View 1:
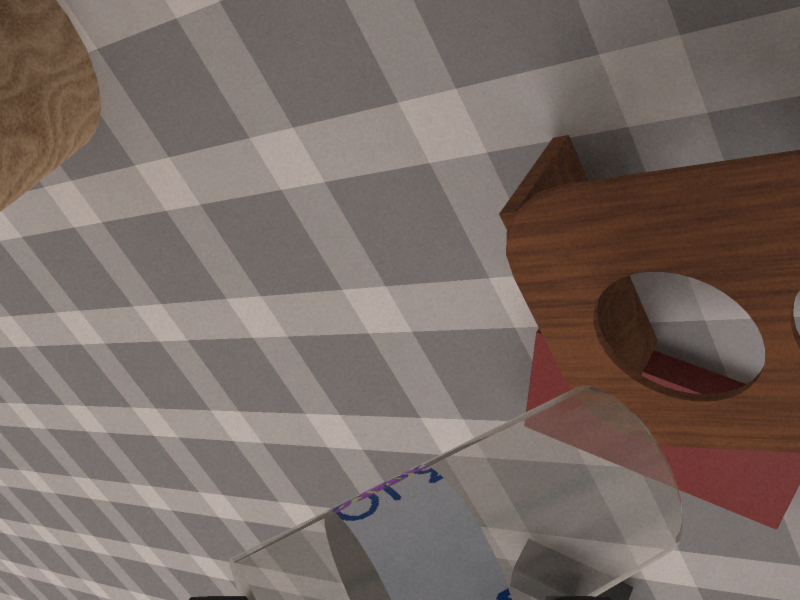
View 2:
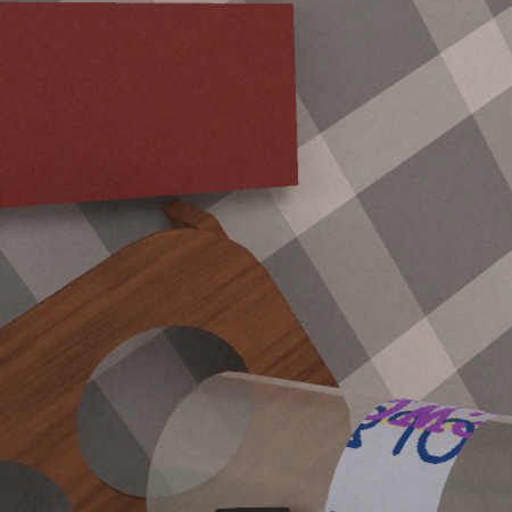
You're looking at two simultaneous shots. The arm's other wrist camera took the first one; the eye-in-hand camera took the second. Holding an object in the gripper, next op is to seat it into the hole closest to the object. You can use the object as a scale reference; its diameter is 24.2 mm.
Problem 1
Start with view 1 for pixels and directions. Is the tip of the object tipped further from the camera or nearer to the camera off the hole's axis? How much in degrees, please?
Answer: 4° nearer
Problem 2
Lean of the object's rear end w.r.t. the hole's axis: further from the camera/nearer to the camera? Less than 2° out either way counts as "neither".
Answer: further
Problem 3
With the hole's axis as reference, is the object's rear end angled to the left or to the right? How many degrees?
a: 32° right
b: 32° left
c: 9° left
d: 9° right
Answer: b
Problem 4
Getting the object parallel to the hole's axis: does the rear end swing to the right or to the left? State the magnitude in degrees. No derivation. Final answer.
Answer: 32° right
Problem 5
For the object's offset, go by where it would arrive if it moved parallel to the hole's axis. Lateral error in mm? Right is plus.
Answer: 0.9 mm
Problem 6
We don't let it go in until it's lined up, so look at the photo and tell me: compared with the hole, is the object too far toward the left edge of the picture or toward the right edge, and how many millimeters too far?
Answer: Toward the right edge, 0.9 mm
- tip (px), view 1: [625, 466]
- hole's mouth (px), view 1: [675, 339]
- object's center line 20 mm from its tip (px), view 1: [498, 534]
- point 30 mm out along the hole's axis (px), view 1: [604, 493]
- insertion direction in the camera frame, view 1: [0.48, -0.64, 0.61]
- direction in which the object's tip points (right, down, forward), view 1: [0.87, -0.37, 0.33]
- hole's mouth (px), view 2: [169, 413]
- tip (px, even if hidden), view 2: [212, 469]
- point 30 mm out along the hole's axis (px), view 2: [232, 484]
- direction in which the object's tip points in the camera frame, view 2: [-0.87, -0.04, 0.49]
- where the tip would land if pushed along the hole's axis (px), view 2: [163, 412]
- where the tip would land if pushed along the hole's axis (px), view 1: [681, 342]
